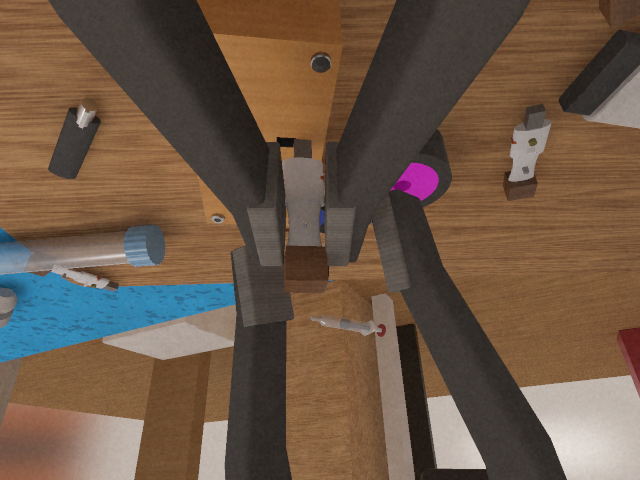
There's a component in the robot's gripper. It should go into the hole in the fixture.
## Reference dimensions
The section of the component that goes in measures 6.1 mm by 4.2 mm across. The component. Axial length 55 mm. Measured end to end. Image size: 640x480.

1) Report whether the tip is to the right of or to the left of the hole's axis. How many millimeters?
Right, 5.8 mm
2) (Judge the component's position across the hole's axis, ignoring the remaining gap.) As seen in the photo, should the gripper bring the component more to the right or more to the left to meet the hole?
It should bring it more to the left.
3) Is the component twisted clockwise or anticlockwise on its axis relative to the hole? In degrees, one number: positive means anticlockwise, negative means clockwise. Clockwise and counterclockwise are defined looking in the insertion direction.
0
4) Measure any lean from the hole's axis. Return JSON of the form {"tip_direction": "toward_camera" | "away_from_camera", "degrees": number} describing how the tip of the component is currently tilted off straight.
{"tip_direction": "toward_camera", "degrees": 2}
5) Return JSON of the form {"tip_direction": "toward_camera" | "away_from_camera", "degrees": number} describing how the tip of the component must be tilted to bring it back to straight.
{"tip_direction": "away_from_camera", "degrees": 2}
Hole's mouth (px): (285, 142)
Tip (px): (302, 143)
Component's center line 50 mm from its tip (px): (305, 272)
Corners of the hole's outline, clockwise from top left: (277, 137), (295, 138), (294, 147), (276, 146)
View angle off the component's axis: 49 degrees
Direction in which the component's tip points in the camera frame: [-0.04, -0.88, 0.47]
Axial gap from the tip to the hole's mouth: 0.3 mm
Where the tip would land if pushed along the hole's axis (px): (302, 142)
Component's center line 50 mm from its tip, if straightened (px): (303, 269)
